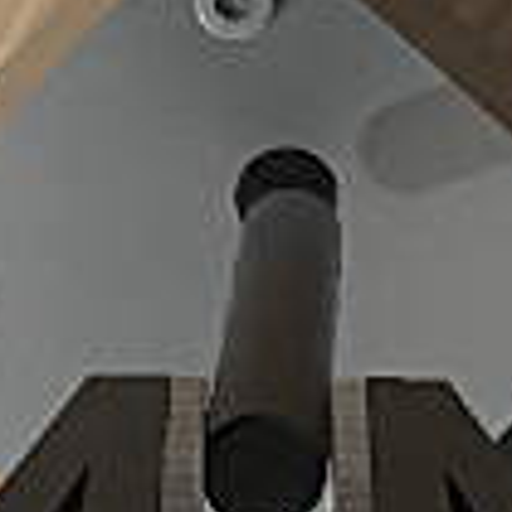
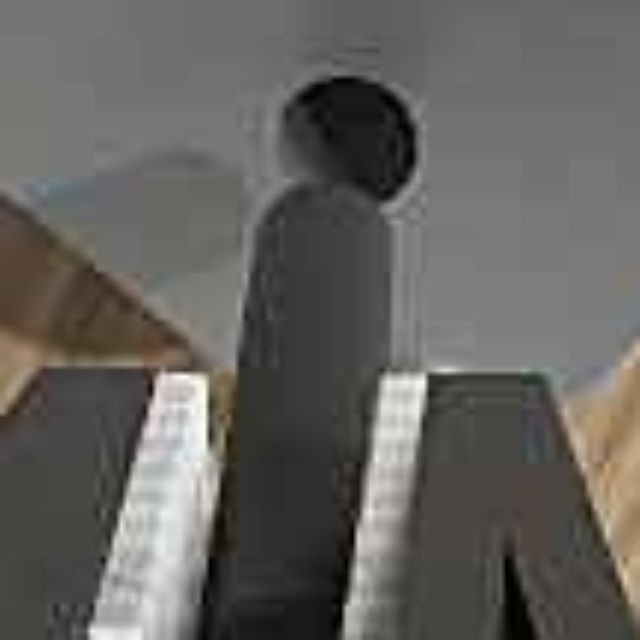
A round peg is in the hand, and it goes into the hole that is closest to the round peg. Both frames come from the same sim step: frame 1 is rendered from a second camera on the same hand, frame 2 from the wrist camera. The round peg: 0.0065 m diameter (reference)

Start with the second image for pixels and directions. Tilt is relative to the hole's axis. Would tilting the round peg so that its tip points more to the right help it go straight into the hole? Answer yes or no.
yes
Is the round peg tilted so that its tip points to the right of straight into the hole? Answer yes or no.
no
